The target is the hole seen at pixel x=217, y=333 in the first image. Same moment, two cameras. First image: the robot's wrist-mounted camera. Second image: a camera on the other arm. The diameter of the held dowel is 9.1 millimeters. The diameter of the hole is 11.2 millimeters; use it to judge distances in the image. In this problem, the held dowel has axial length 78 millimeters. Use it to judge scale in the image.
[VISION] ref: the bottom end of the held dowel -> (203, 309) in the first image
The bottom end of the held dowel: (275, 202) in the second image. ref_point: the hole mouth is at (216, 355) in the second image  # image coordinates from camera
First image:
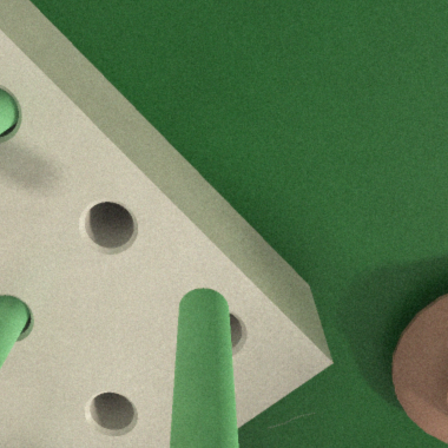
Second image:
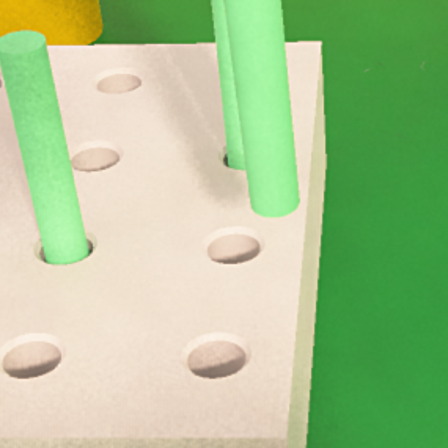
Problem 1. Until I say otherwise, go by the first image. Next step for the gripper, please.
Tilt the held dowel's back end 3 degrees closer to the camera, pivoting on its tip. Move the held dowel 2.8 mm right and 19.6 mm farther from the camera. Then push it straight in.
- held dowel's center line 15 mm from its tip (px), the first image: (203, 364)
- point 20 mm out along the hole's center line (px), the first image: (217, 391)
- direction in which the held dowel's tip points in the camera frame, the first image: [0.11, -0.35, 0.93]
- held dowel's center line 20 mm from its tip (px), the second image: (264, 107)
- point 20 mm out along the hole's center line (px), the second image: (205, 268)
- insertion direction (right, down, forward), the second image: [0.04, 0.71, 0.70]
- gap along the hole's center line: 22.8 mm
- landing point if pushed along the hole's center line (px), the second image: (282, 301)
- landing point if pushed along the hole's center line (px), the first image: (205, 254)
